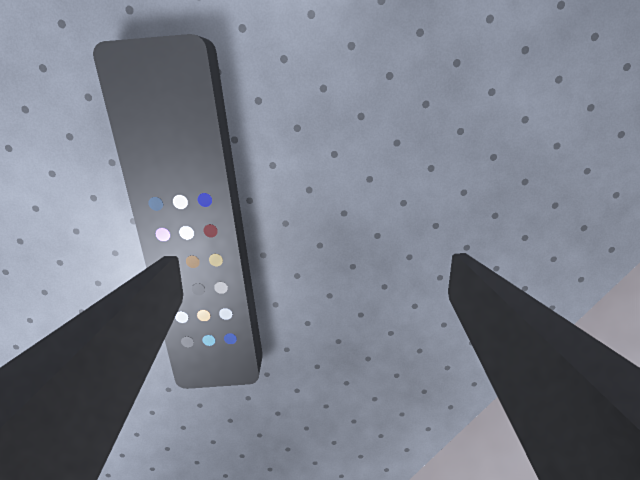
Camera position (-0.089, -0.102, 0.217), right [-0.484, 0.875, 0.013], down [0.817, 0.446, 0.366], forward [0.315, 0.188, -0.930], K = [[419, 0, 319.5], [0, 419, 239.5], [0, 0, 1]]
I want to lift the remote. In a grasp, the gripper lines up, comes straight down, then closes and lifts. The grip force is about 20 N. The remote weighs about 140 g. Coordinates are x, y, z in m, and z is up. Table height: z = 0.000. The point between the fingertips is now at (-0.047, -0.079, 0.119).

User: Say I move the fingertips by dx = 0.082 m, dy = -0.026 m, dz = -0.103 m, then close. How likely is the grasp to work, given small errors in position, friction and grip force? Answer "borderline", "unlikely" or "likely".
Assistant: likely

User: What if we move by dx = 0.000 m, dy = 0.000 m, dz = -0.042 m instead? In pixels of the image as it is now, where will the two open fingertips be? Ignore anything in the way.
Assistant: (216, 222) and (413, 221)

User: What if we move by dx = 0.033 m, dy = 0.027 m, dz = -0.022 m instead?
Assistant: (236, 357) and (438, 355)
